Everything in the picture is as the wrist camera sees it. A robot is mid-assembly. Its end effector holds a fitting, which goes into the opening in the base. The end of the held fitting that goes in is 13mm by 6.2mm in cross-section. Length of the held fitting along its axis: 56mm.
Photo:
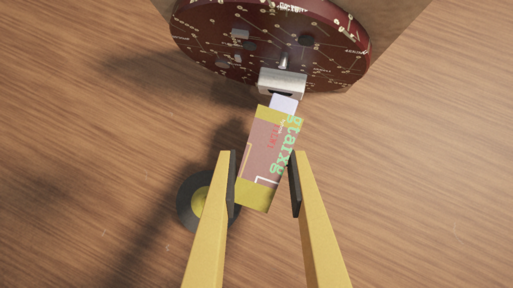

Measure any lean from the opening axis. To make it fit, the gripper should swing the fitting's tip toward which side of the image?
Left
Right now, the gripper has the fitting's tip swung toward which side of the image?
Right
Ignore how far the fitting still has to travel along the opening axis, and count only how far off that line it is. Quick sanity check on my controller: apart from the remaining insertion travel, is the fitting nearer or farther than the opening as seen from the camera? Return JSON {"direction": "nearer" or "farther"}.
{"direction": "nearer"}
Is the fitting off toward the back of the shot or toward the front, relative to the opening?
Toward the front
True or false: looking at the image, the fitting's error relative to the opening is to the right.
True
